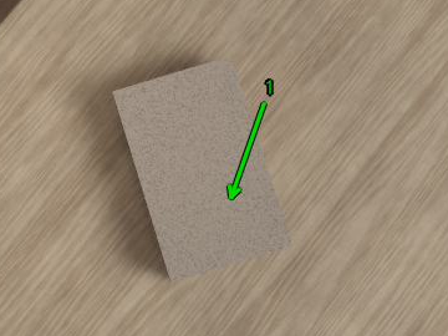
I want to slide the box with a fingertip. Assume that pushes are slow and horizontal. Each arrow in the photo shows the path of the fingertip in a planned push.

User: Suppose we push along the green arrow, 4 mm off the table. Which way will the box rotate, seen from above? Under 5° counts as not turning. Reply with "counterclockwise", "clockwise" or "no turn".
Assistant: clockwise
